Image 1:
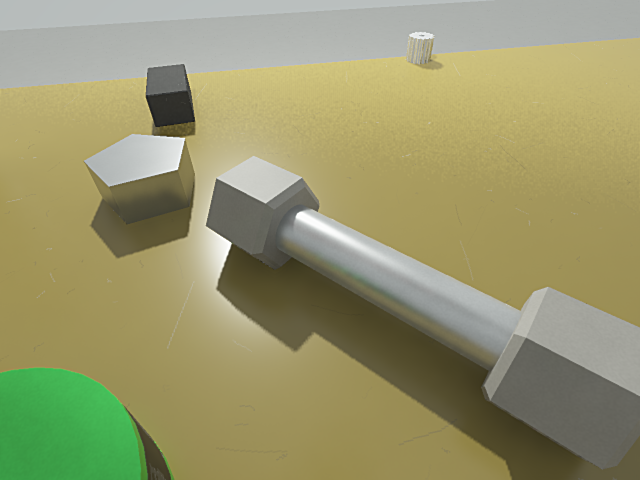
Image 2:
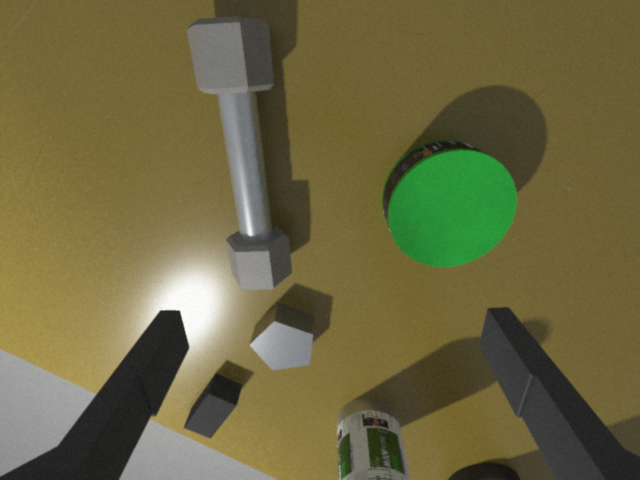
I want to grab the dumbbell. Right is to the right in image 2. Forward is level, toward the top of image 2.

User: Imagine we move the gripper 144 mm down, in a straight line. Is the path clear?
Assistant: No

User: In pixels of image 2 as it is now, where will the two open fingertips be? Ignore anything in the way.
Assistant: [262, 187] and [399, 184]

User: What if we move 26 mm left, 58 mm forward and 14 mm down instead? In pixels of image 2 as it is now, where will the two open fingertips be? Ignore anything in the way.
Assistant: [75, 131] and [409, 123]
